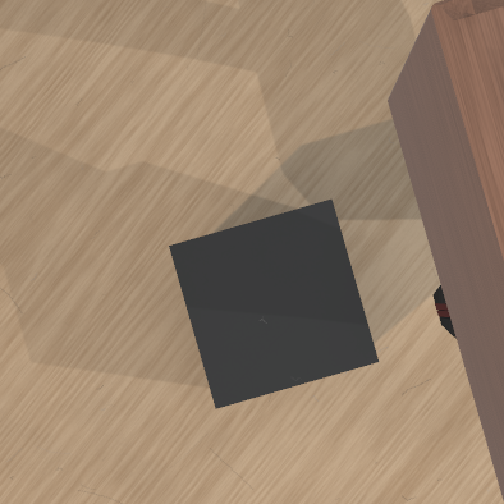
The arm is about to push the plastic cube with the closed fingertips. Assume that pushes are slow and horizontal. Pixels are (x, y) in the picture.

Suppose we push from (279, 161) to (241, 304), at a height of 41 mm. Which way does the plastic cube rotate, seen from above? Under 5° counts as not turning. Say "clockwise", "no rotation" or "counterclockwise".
counterclockwise
